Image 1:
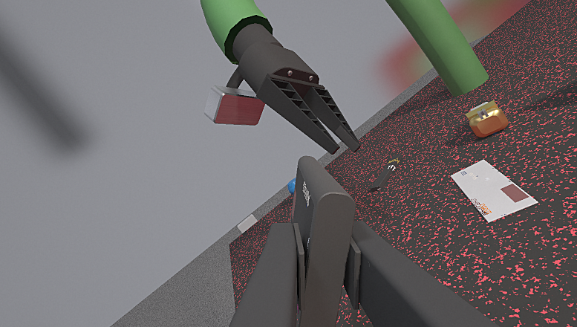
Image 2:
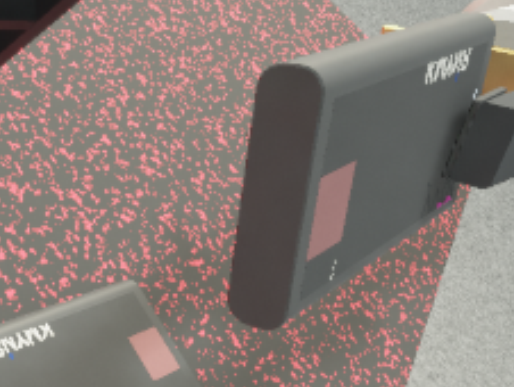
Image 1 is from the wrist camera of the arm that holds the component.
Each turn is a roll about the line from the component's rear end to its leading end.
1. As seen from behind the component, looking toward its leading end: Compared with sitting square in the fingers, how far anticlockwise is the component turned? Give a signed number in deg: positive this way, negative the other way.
-8.3
